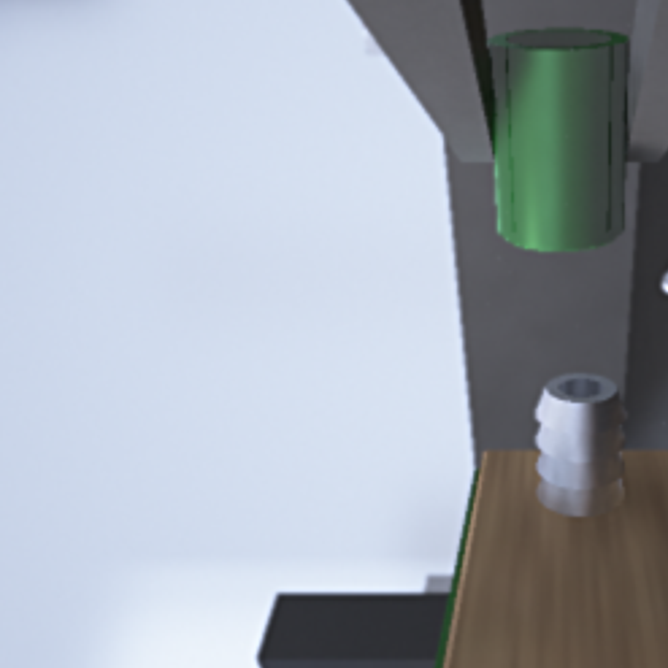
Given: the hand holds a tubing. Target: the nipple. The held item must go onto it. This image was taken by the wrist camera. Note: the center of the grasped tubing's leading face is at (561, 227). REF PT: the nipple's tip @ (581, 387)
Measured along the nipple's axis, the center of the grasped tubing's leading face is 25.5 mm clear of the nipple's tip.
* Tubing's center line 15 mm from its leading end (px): (559, 133)
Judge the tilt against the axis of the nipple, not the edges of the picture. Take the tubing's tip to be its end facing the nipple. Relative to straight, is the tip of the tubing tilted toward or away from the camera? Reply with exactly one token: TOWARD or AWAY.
AWAY
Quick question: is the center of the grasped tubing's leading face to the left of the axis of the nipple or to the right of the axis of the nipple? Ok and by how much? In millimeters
3.4 mm left
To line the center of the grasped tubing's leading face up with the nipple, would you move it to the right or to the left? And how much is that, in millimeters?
3.4 mm right
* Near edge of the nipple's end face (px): (581, 403)
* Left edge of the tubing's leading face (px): (498, 228)
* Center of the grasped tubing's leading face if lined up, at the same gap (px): (582, 233)
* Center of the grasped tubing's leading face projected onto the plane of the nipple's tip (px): (561, 377)
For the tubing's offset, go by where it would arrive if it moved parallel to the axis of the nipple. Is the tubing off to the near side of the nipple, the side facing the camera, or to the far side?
far
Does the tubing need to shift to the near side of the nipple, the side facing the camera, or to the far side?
near
